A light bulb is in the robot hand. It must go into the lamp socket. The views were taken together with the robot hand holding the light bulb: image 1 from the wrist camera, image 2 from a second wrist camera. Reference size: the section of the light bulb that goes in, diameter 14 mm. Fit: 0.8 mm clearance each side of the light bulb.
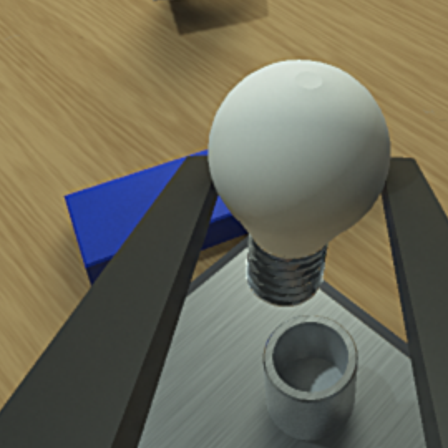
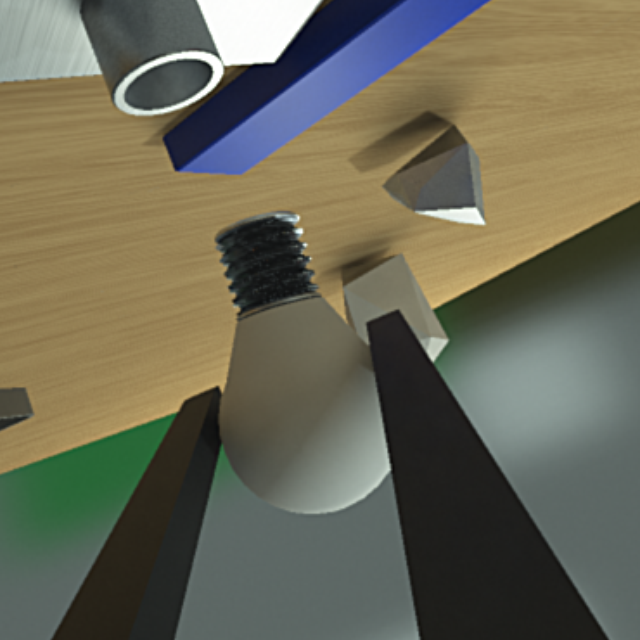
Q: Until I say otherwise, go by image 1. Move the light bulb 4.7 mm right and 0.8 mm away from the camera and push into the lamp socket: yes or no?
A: No. Tilt the light bulb's rear end 6 deg left, pivoting on its leading end. Then make that move, and push it straight in.

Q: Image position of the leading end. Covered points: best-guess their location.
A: (283, 276)

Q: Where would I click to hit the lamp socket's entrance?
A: (310, 355)

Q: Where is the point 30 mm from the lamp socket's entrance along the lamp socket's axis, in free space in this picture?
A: (310, 264)

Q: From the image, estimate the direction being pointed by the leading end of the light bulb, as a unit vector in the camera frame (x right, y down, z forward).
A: [-0.11, 0.79, 0.61]

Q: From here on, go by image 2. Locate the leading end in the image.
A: (255, 225)

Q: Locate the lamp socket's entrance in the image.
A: (169, 85)

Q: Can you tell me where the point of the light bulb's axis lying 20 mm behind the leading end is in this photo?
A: (291, 348)

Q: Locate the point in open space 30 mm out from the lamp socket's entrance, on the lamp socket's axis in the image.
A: (234, 250)

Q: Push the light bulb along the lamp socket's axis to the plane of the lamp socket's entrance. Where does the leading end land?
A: (193, 70)

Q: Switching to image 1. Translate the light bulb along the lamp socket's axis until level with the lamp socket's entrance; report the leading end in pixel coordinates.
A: (287, 360)

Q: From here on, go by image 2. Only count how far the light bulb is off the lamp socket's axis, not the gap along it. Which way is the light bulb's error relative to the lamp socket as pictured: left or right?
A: Right

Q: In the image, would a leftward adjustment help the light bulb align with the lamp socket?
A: Yes
